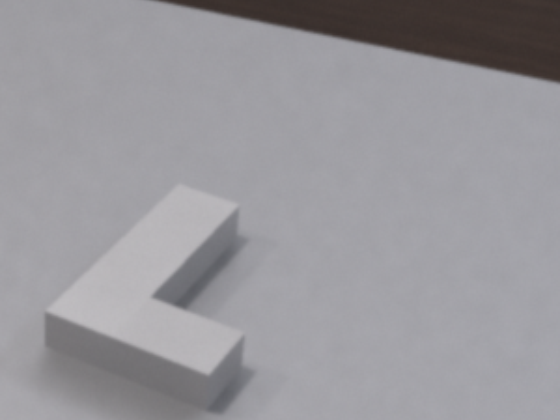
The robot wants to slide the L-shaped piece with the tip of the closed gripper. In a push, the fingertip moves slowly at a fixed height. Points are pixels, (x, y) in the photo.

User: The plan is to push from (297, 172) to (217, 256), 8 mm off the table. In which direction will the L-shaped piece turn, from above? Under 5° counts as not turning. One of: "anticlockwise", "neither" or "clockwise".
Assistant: neither
